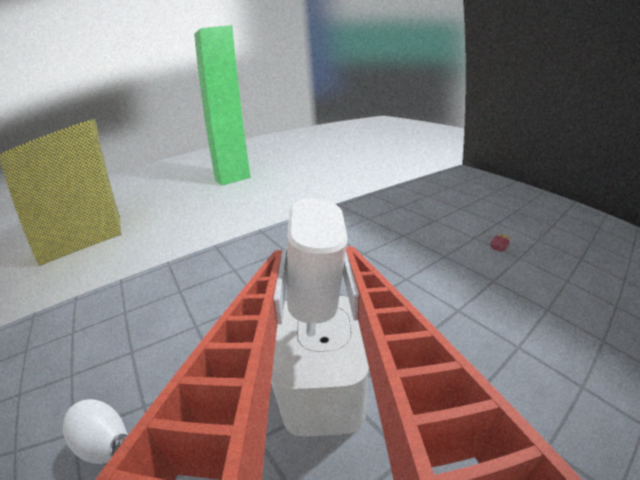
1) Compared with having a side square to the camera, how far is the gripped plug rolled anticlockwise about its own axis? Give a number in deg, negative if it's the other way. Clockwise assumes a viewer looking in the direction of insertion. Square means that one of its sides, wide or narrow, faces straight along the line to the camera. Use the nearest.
4
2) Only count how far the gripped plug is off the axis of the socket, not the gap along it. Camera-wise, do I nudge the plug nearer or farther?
farther
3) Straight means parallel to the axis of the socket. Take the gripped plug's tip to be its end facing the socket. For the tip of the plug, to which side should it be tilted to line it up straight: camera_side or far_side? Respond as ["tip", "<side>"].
["tip", "camera_side"]
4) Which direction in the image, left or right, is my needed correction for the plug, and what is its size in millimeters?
Right, 7 mm
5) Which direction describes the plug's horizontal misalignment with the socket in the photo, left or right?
Left
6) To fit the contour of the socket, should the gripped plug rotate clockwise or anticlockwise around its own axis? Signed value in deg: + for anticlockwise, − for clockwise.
-1
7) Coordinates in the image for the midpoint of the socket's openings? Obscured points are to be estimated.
(323, 327)
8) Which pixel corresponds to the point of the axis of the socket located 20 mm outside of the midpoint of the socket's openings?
(321, 298)
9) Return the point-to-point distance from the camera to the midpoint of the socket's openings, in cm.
17.5 cm
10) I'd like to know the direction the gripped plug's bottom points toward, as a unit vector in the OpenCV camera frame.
[-0.07, 0.83, 0.56]
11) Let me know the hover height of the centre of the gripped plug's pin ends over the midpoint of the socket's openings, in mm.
11 mm
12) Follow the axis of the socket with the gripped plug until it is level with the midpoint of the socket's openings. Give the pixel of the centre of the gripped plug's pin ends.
(311, 334)
